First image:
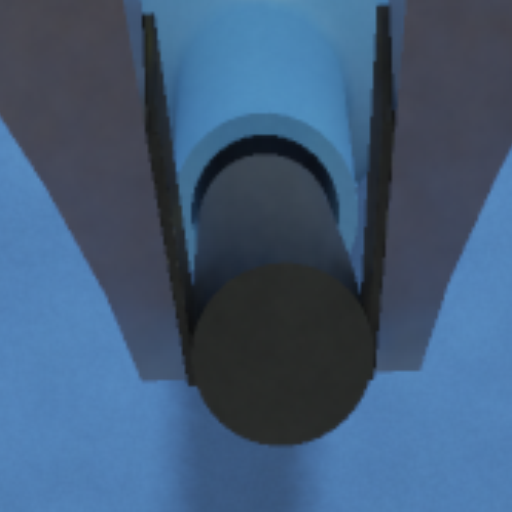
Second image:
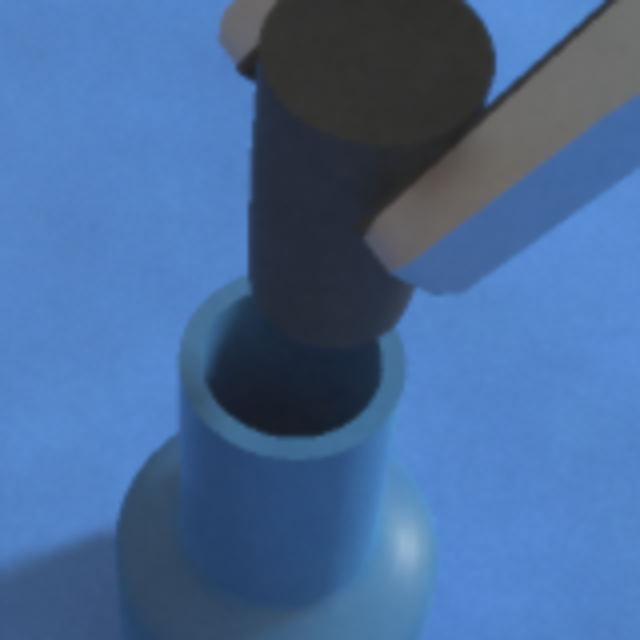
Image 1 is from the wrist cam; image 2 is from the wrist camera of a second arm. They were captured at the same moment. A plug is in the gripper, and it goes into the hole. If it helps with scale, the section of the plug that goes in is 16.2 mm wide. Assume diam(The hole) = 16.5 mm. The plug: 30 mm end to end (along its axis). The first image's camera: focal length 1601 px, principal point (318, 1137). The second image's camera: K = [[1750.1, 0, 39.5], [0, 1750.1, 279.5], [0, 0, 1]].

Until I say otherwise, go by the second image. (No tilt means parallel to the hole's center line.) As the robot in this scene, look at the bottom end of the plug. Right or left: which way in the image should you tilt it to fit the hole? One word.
right
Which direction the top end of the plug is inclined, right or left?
It is inclined to the right.
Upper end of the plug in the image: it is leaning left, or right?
right
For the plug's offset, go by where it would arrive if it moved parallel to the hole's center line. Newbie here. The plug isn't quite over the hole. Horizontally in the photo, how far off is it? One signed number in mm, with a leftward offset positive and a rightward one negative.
-2.6 mm
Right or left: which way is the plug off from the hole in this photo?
It's off to the right.
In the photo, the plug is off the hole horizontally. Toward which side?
The right side
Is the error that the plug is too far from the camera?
Yes
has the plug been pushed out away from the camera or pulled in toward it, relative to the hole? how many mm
pushed out away from the camera, 1.9 mm
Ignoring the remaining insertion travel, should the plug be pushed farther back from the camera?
No.
